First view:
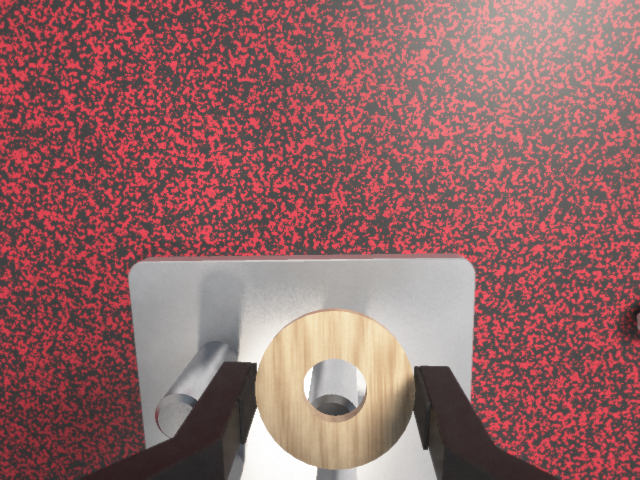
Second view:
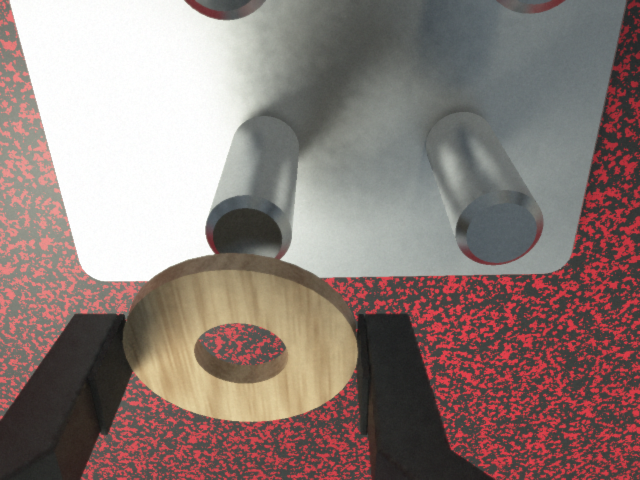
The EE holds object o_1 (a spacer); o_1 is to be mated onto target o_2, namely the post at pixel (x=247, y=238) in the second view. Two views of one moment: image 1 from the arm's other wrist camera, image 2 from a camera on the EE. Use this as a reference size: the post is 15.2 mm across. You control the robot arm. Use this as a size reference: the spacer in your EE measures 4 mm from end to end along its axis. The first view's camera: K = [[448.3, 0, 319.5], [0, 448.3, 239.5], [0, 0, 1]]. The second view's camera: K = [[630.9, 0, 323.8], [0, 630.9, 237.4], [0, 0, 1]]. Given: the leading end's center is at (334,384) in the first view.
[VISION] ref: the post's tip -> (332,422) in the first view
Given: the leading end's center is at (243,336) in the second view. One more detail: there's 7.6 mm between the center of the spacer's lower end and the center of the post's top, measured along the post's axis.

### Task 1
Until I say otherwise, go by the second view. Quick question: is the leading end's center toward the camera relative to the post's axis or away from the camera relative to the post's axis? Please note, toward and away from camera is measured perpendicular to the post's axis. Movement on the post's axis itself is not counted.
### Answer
away
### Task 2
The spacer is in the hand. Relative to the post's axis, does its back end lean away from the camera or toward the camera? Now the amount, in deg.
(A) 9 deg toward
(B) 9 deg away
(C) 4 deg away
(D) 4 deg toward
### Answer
B
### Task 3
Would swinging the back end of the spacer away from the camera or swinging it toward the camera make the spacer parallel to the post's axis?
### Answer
toward
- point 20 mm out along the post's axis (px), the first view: (330,471)
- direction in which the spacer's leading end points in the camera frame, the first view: [0.05, -0.02, 1.00]
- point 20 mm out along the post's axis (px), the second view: (233,310)
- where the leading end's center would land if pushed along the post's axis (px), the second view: (248,309)
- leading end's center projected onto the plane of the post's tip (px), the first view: (335,371)
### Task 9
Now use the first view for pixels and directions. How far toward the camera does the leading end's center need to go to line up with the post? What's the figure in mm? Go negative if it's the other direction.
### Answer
-15.3
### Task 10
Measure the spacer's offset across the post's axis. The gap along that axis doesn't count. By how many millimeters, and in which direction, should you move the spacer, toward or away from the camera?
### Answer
15.3 mm away from the camera
